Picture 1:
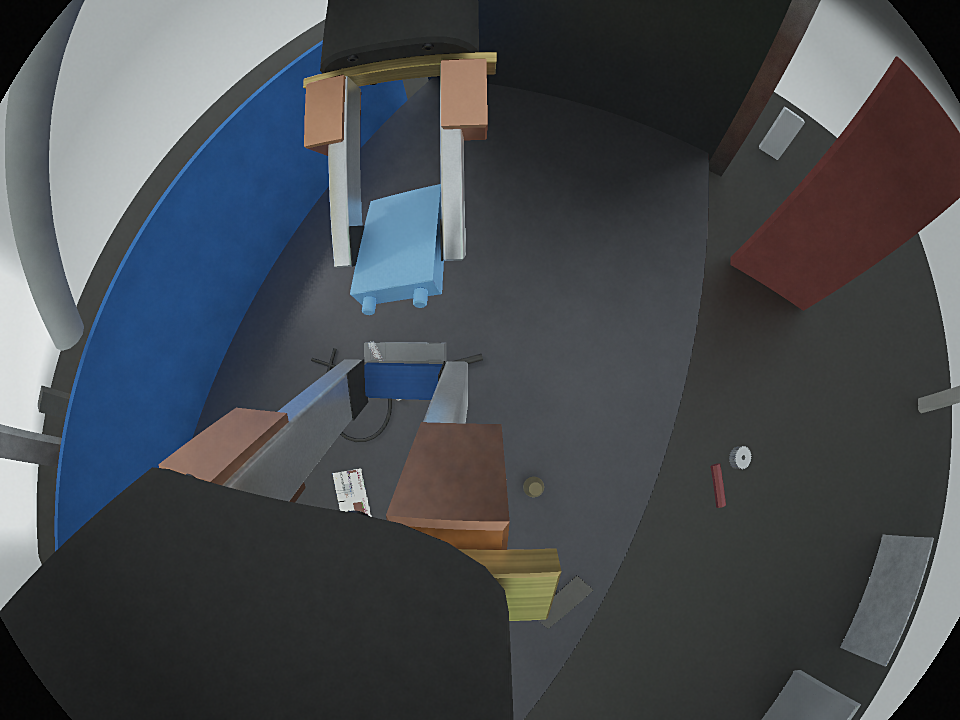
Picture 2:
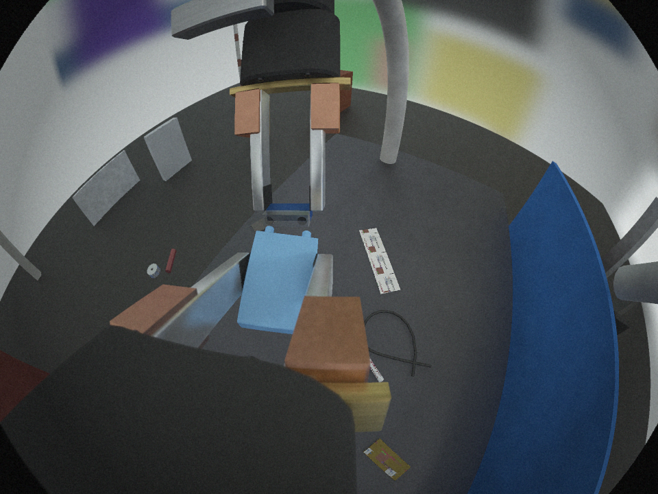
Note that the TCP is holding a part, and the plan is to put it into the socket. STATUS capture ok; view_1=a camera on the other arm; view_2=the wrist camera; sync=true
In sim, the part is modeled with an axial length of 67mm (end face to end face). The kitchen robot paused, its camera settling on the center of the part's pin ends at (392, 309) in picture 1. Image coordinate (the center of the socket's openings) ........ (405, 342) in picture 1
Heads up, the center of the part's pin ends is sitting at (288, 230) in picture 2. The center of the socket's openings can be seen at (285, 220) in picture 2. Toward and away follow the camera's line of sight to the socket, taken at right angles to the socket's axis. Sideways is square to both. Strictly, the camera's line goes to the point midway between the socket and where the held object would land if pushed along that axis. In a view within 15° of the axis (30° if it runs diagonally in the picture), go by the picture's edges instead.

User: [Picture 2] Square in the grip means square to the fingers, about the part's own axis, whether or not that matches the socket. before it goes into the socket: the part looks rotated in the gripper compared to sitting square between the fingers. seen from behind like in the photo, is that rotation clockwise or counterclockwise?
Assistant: clockwise
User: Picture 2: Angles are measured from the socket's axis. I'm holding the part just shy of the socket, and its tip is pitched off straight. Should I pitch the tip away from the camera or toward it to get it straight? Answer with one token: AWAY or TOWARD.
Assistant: AWAY
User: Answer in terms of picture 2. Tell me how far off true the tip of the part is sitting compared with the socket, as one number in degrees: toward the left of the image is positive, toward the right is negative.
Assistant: 13°
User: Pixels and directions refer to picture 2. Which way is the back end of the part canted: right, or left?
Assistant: It's canted right.
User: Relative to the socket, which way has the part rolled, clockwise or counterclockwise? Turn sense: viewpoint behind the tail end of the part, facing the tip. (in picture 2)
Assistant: Clockwise
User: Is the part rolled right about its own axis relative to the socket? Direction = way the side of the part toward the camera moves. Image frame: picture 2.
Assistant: Yes
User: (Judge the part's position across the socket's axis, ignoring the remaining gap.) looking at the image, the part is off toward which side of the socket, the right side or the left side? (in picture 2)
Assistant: the right side
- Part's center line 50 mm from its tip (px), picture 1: (404, 222)
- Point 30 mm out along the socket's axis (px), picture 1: (406, 272)
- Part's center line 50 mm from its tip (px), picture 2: (277, 301)
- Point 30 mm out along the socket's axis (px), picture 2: (274, 241)
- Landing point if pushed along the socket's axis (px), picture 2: (292, 221)
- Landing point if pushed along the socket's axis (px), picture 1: (392, 342)
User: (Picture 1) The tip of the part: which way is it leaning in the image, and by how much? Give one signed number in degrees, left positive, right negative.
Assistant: 5°
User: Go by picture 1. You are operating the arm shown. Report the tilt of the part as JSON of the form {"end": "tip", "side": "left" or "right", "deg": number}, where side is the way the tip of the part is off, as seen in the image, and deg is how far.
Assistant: {"end": "tip", "side": "left", "deg": 5}
